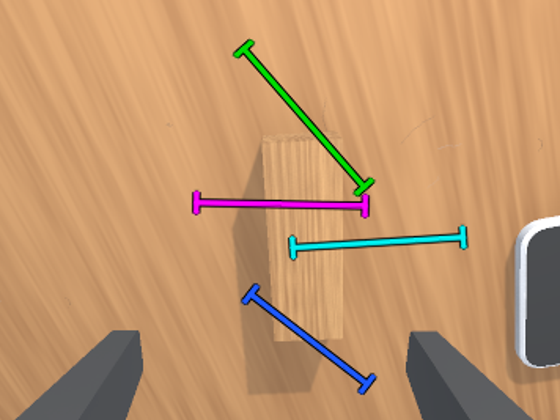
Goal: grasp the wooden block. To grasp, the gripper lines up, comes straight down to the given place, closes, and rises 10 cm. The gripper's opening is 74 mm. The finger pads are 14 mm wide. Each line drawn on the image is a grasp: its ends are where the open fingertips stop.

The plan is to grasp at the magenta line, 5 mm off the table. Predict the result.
It's held firmly, and lifts cleanly.
